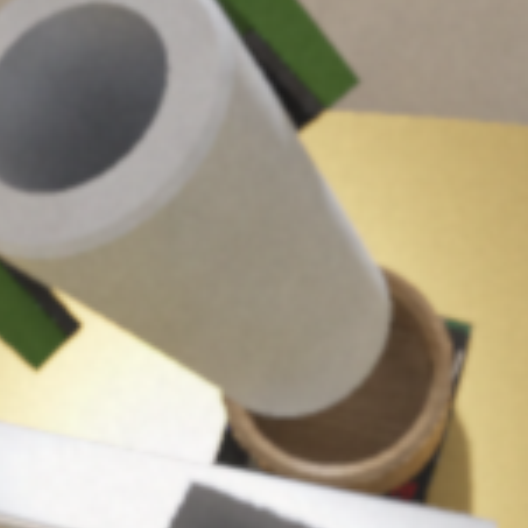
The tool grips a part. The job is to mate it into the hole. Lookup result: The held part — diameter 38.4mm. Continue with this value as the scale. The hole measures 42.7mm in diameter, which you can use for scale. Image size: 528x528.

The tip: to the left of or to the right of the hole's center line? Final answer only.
left
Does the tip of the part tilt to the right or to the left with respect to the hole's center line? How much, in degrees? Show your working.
Tip at (290, 317)
50 mm back along its center line: (193, 219)
If it were straight, that would be at (246, 208)
The difference has a component of 54.5 px to the left
At about 6.99 px/mm, that's 54.5 / 6.99 = 7.8 mm
Its back end leans asin(7.8 / 50) = 9° that way, so its tip points to the right
=> 9 deg right
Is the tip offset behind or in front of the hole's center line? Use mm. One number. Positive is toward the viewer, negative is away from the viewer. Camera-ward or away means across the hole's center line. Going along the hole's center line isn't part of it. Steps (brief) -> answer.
Tip at (290, 317), hole at (333, 367)
Gap along the axis ≈ 26.1 mm
Pushed straight in, it lands at (305, 354)
Its miss has a component of 21.1 px away from the viewer
Scale that way ≈ 4.47 px/mm
Offset = 21.1 / 4.47 = 4.7 mm
=> -4.7
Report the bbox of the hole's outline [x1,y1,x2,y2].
[235, 274, 432, 464]
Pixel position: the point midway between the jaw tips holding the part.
(195, 225)
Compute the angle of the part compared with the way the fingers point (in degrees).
58
